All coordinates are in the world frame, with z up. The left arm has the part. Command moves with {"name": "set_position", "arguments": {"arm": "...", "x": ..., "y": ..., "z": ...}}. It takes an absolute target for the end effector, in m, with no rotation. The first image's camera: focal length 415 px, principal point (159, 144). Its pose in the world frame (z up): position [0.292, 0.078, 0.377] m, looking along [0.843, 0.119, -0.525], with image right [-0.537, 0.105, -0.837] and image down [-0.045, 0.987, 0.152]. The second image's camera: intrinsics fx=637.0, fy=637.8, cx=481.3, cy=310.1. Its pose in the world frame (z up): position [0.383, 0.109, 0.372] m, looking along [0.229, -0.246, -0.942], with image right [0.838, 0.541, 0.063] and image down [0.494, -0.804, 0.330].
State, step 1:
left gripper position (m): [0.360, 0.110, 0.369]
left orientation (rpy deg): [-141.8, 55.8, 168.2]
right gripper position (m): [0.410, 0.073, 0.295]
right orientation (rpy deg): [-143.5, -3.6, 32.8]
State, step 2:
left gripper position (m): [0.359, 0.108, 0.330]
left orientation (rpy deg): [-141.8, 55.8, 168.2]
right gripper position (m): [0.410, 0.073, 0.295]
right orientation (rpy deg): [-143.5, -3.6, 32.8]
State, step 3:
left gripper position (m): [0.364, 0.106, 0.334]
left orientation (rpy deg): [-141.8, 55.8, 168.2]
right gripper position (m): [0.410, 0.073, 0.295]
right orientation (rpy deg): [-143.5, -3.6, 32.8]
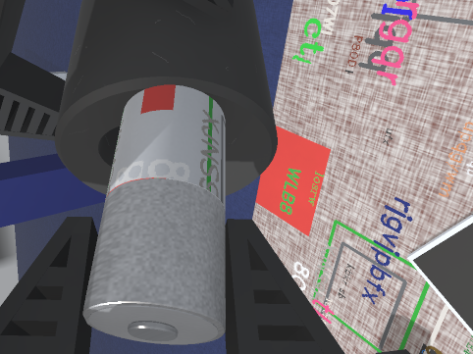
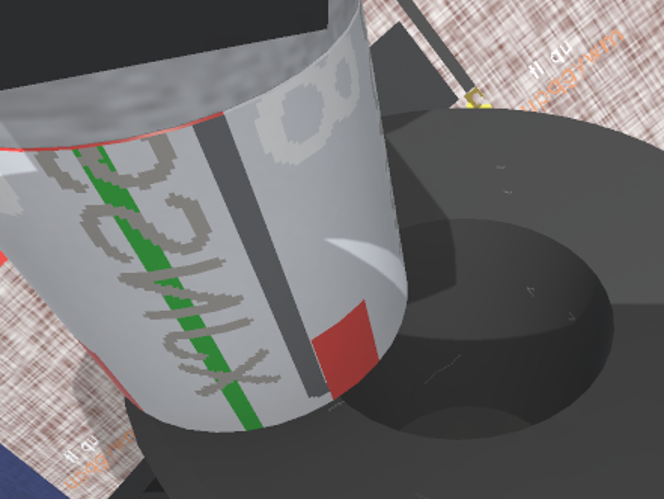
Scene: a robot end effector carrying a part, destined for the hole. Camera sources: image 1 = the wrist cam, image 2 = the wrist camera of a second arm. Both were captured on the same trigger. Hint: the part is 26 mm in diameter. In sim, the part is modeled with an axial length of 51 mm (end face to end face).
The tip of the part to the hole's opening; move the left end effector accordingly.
{"name": "set_position", "arguments": {"arm": "left", "x": 0.379, "y": 0.115, "z": 0.334}}

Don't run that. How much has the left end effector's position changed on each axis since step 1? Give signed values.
[0.004, -0.004, -0.035]
